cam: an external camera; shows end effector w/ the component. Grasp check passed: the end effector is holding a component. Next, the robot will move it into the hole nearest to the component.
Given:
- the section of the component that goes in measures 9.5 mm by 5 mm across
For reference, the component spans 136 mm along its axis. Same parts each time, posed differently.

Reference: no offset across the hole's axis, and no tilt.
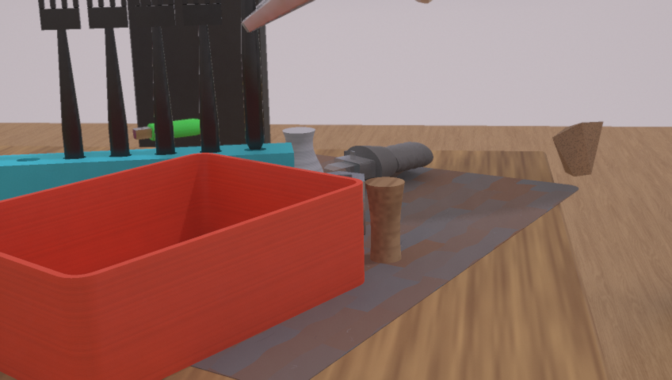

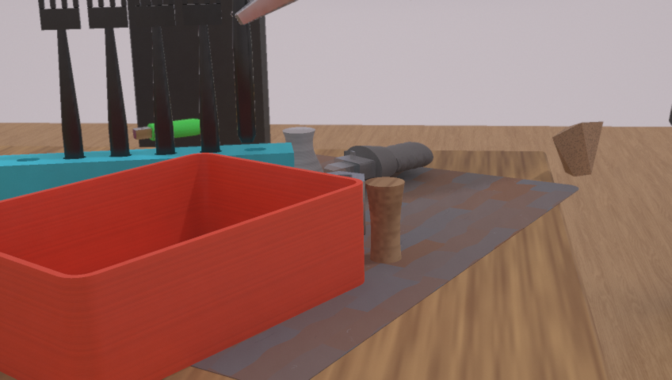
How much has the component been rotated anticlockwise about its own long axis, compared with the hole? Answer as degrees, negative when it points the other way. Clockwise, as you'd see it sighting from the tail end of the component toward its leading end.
1
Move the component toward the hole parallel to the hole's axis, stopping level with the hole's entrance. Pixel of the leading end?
(247, 149)
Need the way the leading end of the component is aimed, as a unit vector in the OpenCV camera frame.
[0.02, 0.96, 0.26]

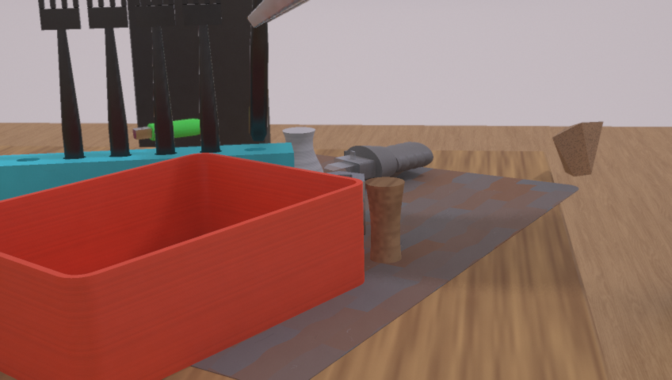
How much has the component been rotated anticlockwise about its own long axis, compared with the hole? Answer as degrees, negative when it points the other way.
-1
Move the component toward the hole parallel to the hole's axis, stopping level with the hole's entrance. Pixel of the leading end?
(258, 144)
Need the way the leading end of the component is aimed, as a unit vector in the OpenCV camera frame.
[-0.04, 0.94, 0.34]

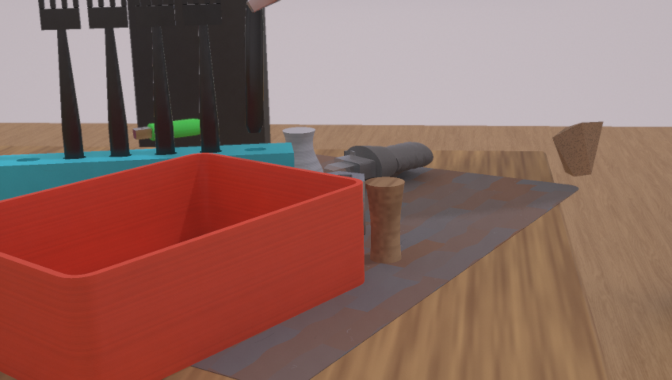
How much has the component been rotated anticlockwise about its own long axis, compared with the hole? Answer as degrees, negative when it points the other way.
11
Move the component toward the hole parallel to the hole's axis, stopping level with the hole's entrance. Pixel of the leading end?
(255, 151)
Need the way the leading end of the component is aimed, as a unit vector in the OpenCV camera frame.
[-0.02, 0.98, 0.21]

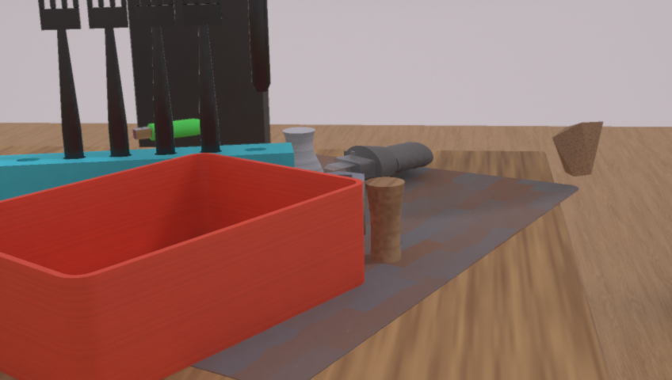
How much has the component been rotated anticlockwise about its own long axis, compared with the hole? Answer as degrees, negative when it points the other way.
0
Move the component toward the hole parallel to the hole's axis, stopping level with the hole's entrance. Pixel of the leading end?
(264, 148)
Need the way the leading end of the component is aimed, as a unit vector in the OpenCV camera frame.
[0.02, 0.96, 0.26]

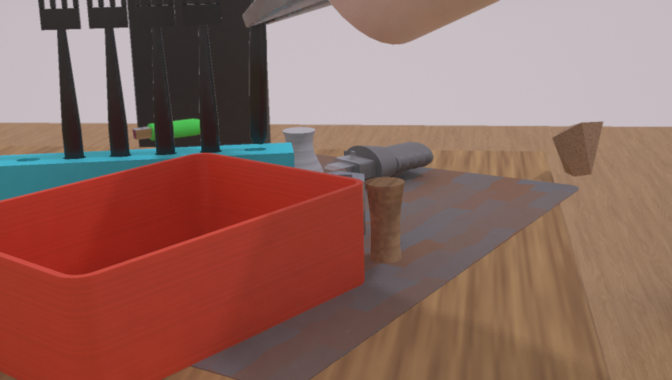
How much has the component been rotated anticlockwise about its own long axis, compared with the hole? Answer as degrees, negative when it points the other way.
-32
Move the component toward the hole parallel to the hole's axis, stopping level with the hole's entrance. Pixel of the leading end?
(258, 149)
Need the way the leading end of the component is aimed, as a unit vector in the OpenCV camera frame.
[-0.02, 0.96, 0.28]

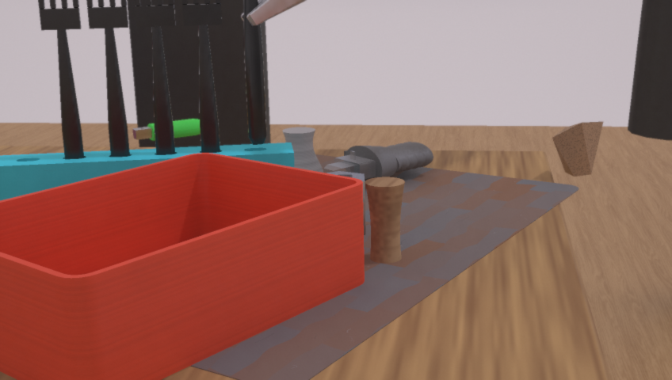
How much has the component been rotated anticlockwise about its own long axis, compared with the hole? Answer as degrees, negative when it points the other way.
16
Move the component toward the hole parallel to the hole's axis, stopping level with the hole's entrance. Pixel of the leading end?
(258, 149)
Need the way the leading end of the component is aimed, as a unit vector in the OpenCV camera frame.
[0.03, 0.98, 0.19]

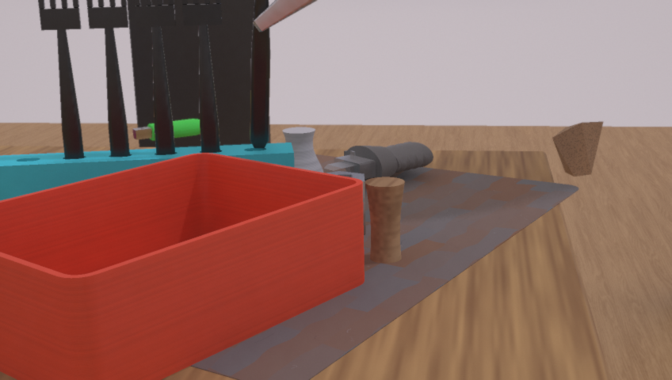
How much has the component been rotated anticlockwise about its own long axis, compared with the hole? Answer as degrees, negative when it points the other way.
0
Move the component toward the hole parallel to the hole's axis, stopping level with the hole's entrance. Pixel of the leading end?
(259, 149)
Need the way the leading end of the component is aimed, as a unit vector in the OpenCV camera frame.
[-0.05, 0.92, 0.38]
